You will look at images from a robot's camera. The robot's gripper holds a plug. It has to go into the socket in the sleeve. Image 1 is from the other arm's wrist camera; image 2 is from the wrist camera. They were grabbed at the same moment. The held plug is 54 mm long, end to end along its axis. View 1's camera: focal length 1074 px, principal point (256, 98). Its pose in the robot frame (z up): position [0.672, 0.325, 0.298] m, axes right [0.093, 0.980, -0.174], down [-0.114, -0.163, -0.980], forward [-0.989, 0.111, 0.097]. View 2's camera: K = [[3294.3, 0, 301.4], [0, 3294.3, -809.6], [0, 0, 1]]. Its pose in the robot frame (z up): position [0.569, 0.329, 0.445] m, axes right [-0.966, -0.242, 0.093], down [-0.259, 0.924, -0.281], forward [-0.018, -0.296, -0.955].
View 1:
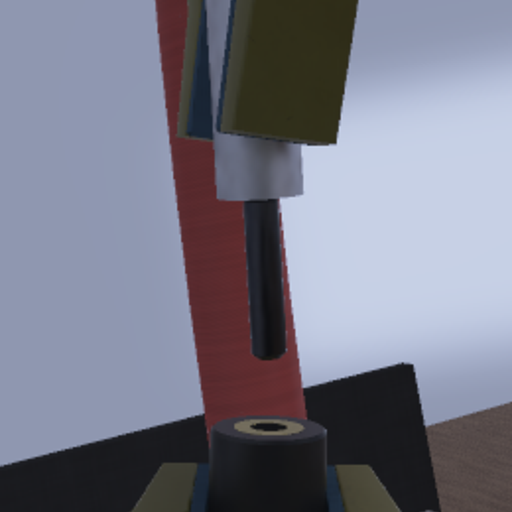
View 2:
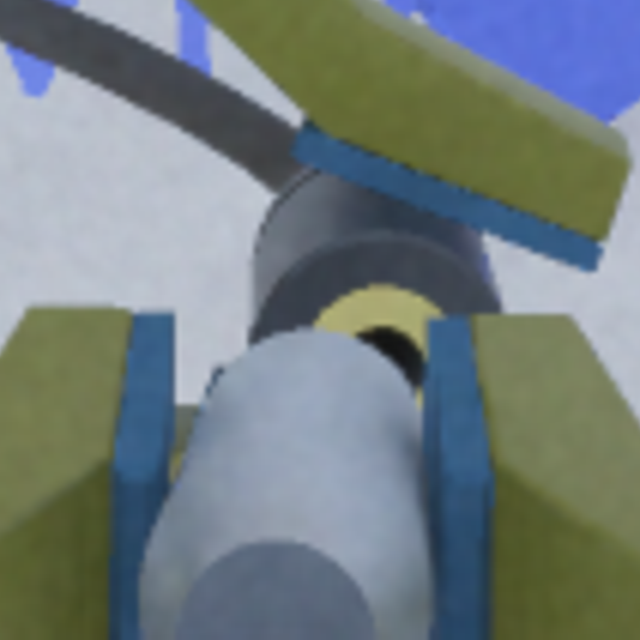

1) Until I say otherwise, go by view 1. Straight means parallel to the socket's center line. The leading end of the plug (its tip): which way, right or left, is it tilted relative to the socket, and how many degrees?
Right, 4°
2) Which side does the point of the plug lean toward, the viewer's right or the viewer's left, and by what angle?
The viewer's right, 4°
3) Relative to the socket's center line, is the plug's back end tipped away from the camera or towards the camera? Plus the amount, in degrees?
4° towards
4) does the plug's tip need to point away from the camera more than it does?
no
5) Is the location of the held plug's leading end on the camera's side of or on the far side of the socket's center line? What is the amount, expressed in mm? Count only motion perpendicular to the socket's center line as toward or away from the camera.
3.3 mm to the camera's side
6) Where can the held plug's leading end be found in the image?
(269, 357)
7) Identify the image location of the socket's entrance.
(268, 427)
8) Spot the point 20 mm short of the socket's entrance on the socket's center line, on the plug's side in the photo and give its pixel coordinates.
(272, 250)
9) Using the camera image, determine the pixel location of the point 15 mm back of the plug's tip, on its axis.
(261, 222)
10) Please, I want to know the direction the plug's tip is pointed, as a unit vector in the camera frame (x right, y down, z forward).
[0.06, 1.00, -0.01]
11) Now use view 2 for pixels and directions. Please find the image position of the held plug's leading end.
(323, 386)
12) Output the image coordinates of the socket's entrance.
(382, 370)
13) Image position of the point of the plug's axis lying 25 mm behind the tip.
(306, 481)
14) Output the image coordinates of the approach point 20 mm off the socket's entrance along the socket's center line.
(396, 484)
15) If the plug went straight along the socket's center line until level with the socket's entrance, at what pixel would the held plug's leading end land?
(320, 343)
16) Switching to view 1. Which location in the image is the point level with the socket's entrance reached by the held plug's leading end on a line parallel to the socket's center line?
(267, 433)
